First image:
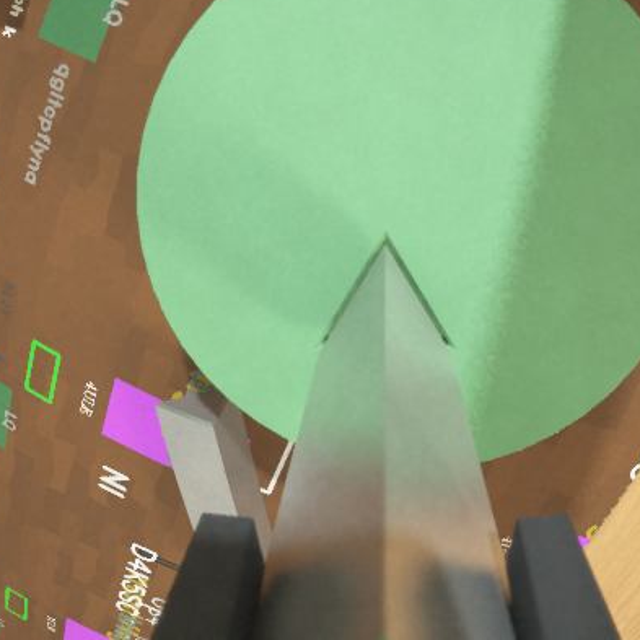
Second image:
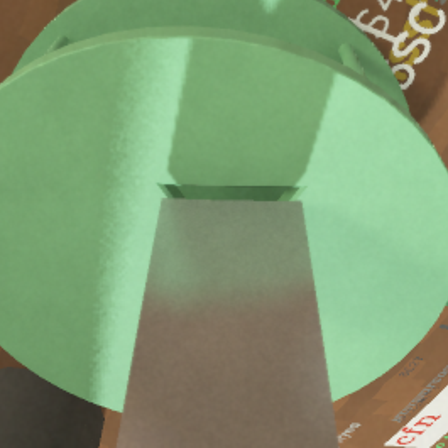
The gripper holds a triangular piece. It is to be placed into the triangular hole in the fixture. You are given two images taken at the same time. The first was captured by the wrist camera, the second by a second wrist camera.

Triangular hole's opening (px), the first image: [385, 312]
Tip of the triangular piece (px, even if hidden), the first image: [385, 317]
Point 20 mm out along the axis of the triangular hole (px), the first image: [385, 342]
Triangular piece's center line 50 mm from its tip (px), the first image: [385, 416]
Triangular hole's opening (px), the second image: [231, 219]
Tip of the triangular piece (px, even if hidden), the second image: [231, 227]
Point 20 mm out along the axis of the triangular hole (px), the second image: [230, 269]
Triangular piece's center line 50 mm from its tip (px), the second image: [228, 381]
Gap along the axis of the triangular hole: 3.7 mm
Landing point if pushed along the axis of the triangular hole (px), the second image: [231, 219]
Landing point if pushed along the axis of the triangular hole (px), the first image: [385, 312]
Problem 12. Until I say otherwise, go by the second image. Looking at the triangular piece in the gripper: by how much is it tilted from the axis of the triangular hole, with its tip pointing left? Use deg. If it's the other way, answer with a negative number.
0.0
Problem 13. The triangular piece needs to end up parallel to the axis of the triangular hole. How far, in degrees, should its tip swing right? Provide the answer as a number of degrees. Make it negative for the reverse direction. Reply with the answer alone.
0.0
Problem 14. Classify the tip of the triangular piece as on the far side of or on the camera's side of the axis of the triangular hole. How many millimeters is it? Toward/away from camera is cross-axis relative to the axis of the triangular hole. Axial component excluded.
0.0 mm
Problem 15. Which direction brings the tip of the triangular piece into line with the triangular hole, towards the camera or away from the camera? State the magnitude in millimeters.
0.0 mm
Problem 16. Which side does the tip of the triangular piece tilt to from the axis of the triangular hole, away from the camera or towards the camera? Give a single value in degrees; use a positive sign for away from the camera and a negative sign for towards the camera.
0.0
